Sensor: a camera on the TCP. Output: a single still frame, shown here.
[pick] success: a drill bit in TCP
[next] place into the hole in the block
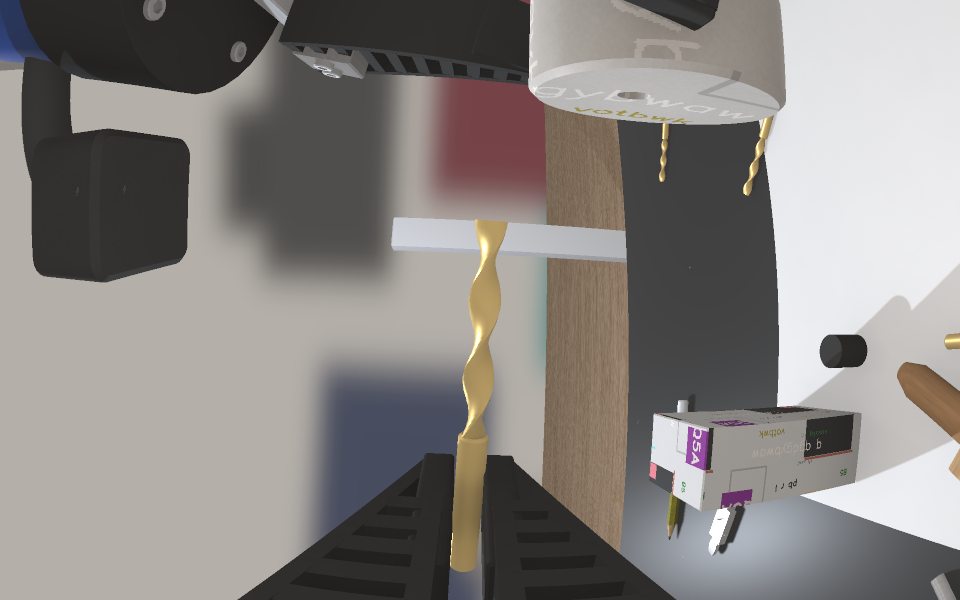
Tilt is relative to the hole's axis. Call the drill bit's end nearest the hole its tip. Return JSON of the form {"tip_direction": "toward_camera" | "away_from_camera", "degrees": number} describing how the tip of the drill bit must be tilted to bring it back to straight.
{"tip_direction": "toward_camera", "degrees": 5}

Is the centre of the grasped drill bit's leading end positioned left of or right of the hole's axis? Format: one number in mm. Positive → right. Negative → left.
-24.2

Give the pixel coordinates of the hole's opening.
[634, 95]

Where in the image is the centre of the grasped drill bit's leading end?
[491, 220]

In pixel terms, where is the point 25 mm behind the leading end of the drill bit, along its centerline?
[479, 361]

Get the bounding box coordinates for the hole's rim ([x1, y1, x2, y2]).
[617, 91, 651, 99]

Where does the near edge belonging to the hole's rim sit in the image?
[636, 92]

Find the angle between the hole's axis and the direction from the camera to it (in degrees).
77

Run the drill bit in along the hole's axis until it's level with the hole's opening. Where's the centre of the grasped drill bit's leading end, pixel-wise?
[496, 84]

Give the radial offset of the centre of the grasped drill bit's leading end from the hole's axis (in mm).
24.5
